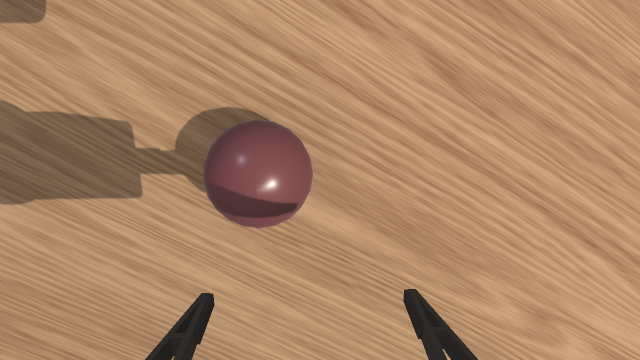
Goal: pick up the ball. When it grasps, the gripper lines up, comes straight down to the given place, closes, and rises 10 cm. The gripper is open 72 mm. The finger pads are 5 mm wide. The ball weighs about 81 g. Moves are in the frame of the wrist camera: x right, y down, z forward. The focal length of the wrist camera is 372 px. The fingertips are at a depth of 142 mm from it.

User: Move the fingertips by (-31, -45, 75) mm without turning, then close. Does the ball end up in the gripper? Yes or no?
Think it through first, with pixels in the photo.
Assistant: Open fingertips: (197, 180) and (321, 178)
Their height above the table: 37 mm
Way in: clear.
The fingers overlap it by 27 mm from their tips.
Width at the pads: 62 mm
Once gripped, the pads press on it about 10° from head-on.
Weight: about 81 g
Center of mass: (259, 174), 2 mm horizontally from the middle of where it's gripped
The pads can hold that.
Answer: Yes
